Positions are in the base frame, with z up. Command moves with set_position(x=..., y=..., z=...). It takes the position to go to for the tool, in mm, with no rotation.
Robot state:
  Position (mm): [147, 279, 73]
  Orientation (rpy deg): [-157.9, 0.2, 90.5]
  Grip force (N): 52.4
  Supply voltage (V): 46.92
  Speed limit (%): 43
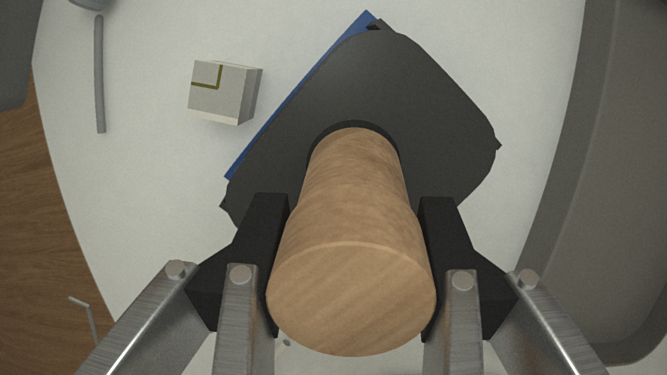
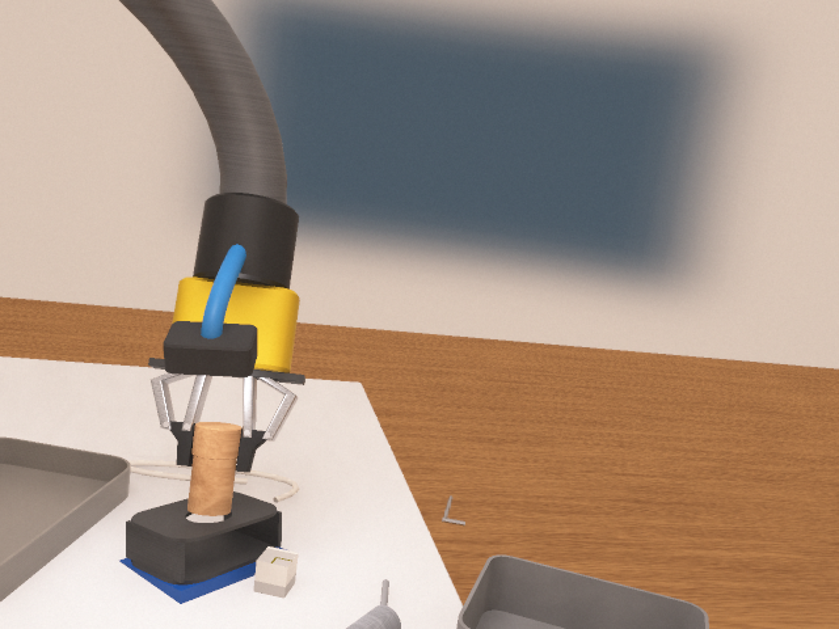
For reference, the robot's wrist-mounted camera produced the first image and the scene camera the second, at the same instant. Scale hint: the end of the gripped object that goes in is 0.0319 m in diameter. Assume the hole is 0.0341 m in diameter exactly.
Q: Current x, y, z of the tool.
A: [147, 279, 73]
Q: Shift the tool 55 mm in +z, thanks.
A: set_position(x=147, y=279, z=128)
